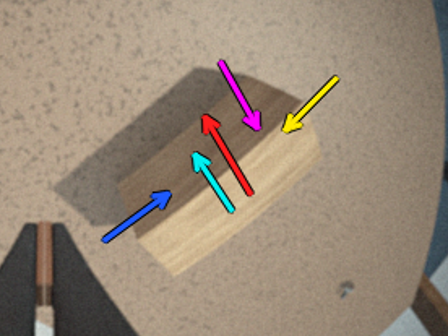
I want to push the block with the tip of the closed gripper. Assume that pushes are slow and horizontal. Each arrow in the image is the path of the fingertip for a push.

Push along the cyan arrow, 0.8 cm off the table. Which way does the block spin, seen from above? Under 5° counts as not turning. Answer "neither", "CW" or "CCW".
CW
